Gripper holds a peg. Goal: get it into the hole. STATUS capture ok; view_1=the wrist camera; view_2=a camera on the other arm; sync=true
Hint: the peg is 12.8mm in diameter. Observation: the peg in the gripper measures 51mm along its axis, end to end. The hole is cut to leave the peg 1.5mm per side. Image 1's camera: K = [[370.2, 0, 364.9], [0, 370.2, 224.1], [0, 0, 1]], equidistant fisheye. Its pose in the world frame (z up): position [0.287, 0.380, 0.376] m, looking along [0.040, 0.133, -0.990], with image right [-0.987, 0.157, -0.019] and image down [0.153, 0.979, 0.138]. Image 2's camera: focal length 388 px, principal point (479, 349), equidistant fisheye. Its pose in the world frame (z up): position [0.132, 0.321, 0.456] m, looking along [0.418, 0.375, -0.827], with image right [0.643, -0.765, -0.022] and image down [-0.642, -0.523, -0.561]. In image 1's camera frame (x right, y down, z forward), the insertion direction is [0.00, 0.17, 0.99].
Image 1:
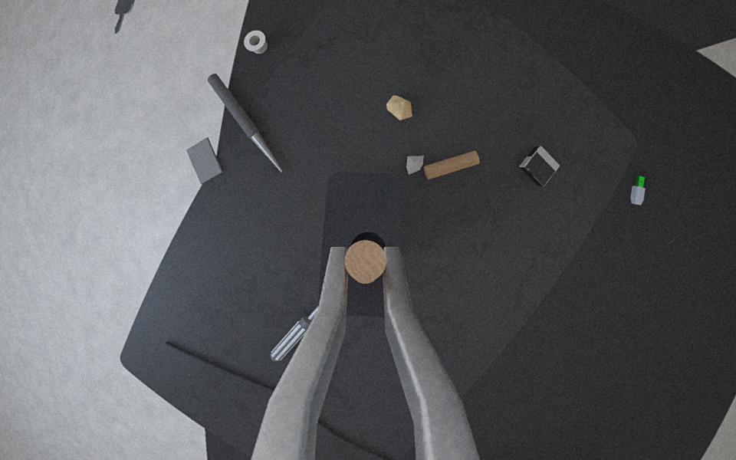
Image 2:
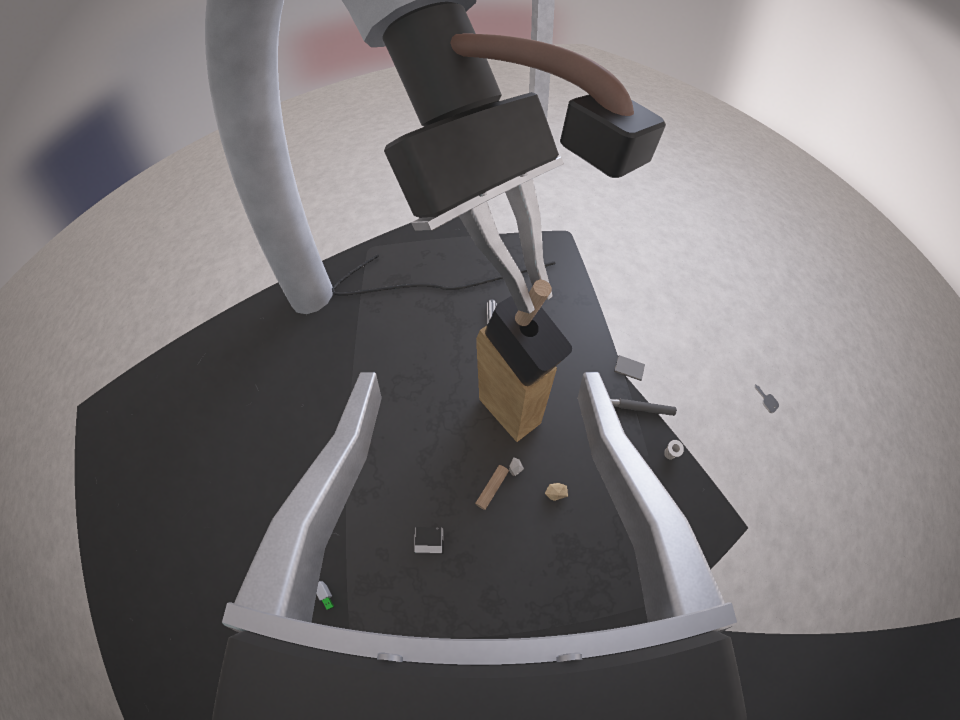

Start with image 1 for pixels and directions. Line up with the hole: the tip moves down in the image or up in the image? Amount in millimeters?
up, 9 mm
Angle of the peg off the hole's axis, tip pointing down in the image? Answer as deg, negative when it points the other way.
0.1
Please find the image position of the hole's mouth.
(367, 249)
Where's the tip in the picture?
(365, 269)
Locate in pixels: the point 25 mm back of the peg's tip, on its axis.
(365, 265)
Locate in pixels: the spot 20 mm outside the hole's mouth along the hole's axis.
(368, 244)
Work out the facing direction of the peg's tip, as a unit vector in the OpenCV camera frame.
[0.00, 0.17, 0.99]
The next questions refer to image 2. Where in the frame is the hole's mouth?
(529, 327)
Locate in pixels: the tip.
(522, 318)
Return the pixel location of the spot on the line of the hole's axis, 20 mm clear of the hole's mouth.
(536, 317)
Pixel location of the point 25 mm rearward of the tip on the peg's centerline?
(531, 304)
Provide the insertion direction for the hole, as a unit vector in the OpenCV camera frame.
[-0.16, 0.34, 0.93]
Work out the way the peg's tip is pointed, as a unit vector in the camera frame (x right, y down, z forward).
[-0.16, 0.34, 0.93]
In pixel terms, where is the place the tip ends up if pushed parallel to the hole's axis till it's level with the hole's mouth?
(522, 318)
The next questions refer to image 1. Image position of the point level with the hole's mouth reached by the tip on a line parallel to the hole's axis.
(365, 269)
